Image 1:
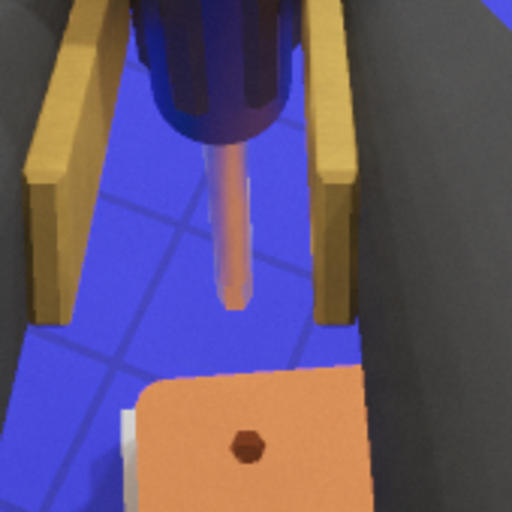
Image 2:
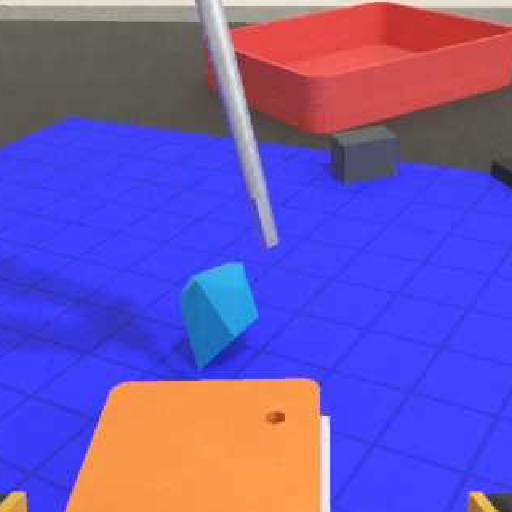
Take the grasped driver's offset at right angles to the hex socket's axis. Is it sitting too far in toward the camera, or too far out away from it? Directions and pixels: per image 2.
Too far out away from it
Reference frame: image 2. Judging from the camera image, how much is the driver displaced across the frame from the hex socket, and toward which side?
2 mm toward the right
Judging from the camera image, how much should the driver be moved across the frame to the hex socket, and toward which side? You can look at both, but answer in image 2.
2 mm toward the left
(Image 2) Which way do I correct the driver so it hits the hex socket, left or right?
left
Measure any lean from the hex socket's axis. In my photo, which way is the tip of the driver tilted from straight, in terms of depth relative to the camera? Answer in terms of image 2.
Toward the camera
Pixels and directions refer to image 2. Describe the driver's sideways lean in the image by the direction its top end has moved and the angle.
Left, 10°
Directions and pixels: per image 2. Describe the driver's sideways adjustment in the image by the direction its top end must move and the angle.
Right, 10°
